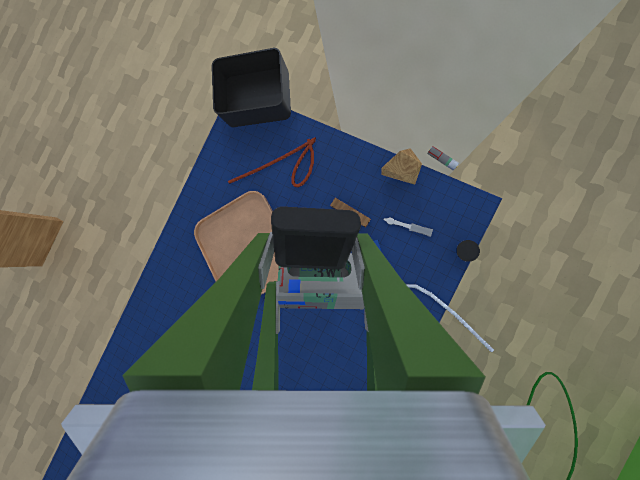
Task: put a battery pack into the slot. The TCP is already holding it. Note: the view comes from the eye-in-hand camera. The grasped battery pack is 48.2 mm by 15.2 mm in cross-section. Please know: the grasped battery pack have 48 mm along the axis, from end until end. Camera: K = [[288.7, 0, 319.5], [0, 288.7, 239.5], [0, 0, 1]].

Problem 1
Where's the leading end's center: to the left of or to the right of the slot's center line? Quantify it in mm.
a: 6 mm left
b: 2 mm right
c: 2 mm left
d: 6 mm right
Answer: a
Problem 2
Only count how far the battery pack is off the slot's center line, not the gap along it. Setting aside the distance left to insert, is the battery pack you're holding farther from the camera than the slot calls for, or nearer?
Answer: Nearer
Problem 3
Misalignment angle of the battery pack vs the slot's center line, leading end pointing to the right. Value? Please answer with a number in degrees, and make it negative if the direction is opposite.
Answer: -3
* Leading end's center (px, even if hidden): (311, 258)
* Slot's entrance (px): (319, 267)
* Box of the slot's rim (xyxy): [287, 257, 351, 277]
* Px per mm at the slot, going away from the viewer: 1.2
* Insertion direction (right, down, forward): [-0.04, 0.49, 0.87]
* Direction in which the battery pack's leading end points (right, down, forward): [-0.09, 0.49, 0.87]
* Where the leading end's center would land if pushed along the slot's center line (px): (310, 273)
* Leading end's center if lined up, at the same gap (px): (320, 251)
